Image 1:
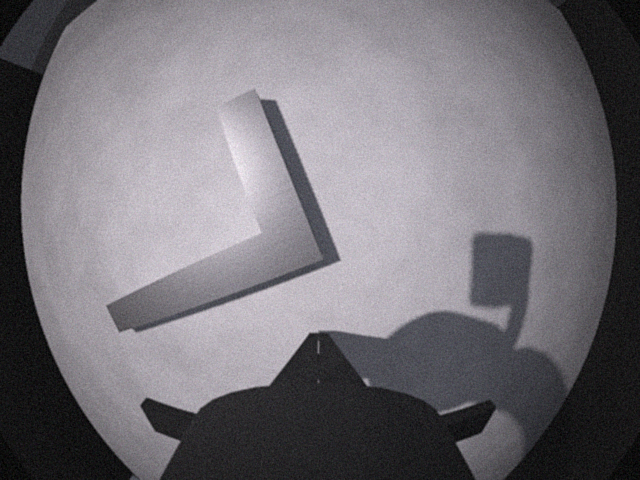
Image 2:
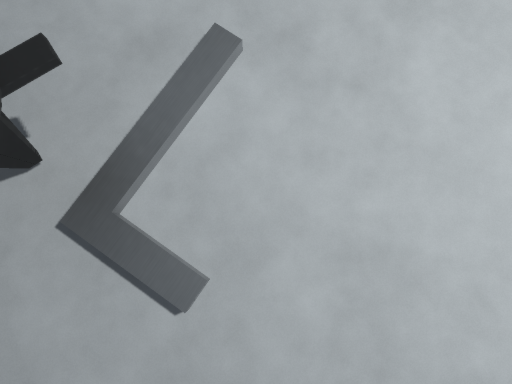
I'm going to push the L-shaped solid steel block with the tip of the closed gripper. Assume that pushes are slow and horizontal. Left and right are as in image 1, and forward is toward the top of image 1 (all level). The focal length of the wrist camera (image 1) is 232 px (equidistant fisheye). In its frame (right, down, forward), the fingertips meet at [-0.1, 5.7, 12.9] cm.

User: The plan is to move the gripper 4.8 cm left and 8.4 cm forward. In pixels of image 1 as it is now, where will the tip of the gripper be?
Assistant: [229, 192]

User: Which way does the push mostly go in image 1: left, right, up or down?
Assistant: up

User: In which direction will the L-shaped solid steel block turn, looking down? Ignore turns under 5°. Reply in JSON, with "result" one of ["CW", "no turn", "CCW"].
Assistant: {"result": "CCW"}
